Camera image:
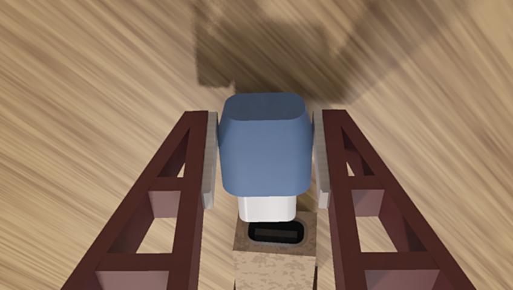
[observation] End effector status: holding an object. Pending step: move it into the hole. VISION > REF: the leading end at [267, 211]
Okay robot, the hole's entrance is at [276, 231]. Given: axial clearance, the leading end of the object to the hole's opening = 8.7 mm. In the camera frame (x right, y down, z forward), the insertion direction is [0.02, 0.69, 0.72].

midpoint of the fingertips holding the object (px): [265, 119]
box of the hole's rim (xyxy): [247, 218, 304, 244]
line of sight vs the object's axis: 40°
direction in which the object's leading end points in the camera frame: [0.03, 0.73, 0.69]
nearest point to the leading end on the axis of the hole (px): [276, 207]
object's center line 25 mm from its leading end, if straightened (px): [266, 127]
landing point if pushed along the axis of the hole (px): [267, 235]

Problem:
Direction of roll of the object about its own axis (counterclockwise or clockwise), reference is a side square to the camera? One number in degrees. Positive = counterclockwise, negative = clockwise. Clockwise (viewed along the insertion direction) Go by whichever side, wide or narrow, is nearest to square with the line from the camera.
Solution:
-1

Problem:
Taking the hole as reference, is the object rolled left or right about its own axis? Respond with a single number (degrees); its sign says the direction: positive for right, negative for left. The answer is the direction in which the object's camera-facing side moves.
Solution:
5

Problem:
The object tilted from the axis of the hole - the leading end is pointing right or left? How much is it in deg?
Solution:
right, 1°

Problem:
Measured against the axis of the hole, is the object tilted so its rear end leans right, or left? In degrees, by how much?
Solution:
left, 1°

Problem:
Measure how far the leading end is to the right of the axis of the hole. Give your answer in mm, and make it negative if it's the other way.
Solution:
-2

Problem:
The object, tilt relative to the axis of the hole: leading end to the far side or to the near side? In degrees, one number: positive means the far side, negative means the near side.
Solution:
-3
